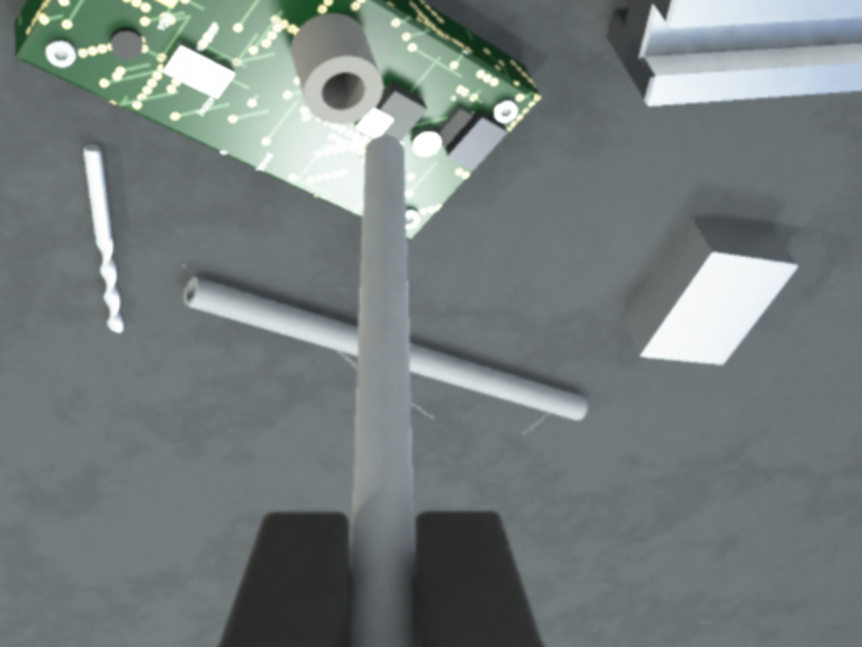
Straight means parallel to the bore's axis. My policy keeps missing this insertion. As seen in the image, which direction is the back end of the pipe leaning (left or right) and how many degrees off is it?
Left, 9.3 degrees

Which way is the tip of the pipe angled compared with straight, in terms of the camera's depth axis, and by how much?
Away from the camera, 13.1°

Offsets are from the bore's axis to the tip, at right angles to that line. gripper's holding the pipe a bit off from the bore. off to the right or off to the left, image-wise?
to the right

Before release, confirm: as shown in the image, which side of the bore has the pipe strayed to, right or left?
Right
